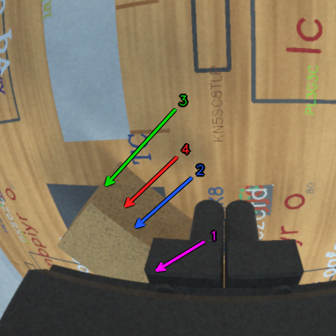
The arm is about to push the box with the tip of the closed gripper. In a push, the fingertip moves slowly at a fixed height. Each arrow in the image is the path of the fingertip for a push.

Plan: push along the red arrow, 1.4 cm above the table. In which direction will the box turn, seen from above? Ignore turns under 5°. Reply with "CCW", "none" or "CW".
CCW
